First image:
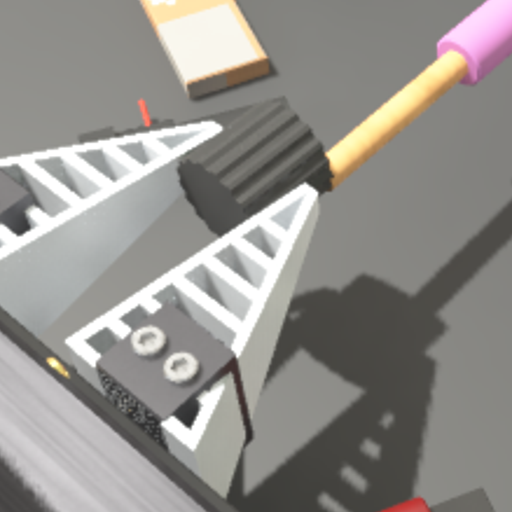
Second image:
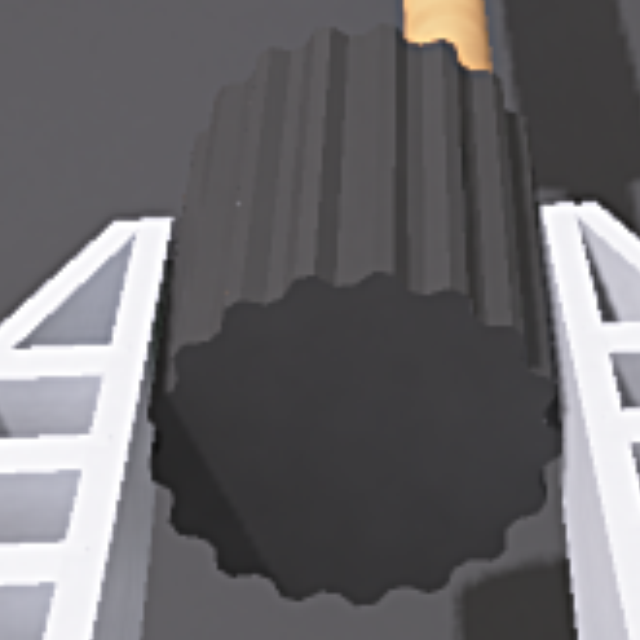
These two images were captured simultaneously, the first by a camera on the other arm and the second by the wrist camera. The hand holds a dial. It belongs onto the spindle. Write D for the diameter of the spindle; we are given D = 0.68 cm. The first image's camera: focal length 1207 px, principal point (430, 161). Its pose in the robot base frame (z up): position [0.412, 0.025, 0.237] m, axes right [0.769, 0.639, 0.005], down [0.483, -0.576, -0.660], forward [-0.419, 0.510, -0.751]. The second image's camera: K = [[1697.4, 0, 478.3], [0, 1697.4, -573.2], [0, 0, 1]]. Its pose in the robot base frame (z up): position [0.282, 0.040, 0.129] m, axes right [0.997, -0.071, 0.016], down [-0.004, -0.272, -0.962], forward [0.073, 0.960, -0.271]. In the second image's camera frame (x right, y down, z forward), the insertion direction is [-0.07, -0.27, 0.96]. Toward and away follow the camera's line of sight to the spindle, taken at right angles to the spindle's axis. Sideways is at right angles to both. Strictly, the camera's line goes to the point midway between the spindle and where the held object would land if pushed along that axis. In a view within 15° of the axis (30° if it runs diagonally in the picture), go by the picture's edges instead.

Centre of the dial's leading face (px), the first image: (293, 146)
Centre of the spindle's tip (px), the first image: (321, 178)
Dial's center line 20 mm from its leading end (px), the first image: (222, 201)
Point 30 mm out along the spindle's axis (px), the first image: (217, 267)
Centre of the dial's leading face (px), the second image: (363, 171)
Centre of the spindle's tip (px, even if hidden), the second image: (463, 234)
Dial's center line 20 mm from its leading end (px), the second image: (355, 416)
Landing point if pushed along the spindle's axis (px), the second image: (363, 167)
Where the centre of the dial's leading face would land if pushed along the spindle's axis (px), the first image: (295, 144)
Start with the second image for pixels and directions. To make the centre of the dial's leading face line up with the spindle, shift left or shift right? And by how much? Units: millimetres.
Right, 6.6 mm
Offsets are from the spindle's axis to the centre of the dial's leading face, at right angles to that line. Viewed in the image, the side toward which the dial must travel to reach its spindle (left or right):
Right
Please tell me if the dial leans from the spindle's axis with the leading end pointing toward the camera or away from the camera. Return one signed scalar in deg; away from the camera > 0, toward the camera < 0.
0
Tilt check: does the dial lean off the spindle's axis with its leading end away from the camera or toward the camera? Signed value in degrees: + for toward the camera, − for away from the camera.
0
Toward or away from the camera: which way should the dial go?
Away from the camera
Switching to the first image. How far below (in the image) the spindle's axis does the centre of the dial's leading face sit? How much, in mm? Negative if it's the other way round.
-9.0
